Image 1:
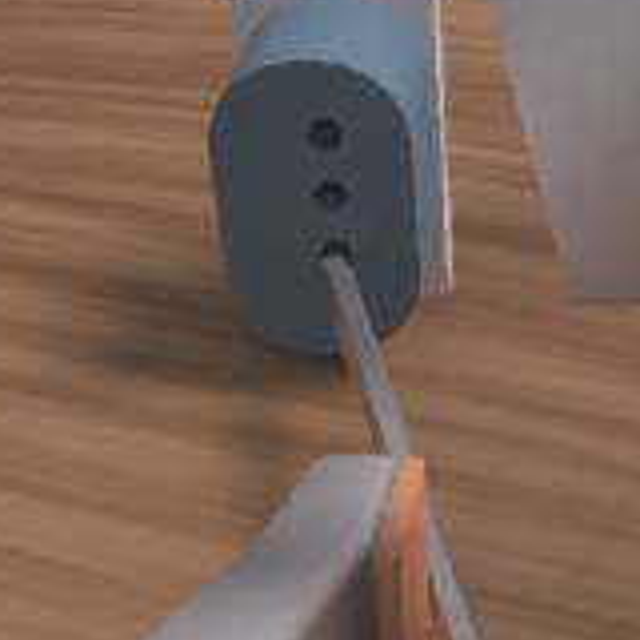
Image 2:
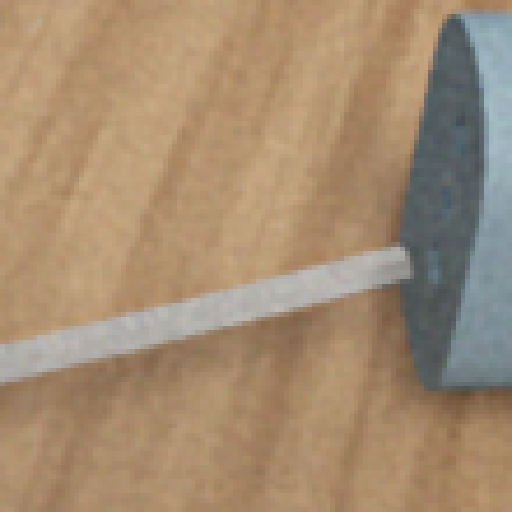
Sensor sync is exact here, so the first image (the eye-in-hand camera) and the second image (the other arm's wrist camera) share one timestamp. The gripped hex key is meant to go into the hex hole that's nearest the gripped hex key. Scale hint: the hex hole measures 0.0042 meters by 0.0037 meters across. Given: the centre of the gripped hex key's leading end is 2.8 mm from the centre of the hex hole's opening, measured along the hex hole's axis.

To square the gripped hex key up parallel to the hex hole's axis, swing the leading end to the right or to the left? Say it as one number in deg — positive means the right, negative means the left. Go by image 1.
17
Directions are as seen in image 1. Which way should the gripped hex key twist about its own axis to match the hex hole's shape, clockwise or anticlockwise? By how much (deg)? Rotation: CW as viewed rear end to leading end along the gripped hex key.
Hard to tell from this view: probably between 7° clockwise and 27° anticlockwise. A closer look or another angle would help.
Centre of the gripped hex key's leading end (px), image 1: (333, 267)
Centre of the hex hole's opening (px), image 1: (336, 255)
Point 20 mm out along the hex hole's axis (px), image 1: (311, 353)
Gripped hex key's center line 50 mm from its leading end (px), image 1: (433, 562)
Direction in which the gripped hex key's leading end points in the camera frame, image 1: [-0.29, -0.63, 0.72]
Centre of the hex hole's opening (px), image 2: (434, 264)
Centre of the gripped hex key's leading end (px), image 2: (404, 263)
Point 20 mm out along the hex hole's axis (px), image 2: (214, 266)
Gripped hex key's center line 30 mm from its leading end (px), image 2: (90, 344)
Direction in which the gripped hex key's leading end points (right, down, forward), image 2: [0.90, -0.17, 0.40]
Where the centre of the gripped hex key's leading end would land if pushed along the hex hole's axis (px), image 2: (434, 263)
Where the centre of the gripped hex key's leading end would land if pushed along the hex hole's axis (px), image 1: (336, 255)
